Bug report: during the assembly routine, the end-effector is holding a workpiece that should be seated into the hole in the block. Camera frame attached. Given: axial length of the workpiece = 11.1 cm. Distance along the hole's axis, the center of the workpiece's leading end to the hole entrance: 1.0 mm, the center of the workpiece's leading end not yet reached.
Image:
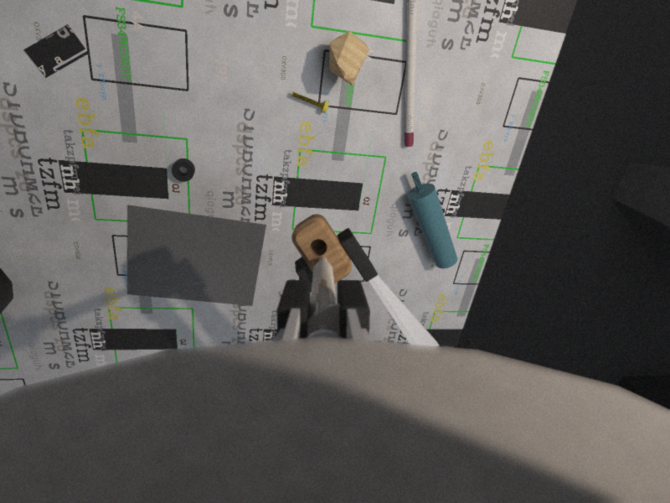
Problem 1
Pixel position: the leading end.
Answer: [322, 260]

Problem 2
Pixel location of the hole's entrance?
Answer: [318, 247]

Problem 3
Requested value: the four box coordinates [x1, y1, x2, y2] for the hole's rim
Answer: [310, 239, 327, 255]

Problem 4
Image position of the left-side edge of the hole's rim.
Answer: [309, 247]

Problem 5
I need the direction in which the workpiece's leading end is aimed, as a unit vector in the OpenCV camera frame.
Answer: [-0.03, -0.19, 0.98]

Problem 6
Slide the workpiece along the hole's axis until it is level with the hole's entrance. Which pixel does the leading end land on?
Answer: [322, 260]

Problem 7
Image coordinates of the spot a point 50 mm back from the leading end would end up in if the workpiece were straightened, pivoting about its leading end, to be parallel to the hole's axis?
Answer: [322, 287]

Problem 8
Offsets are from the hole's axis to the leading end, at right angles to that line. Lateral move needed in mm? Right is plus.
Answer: -2.2 mm

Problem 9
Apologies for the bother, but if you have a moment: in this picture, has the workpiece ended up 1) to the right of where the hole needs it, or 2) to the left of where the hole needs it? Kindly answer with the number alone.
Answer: 1

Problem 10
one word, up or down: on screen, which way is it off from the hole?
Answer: down
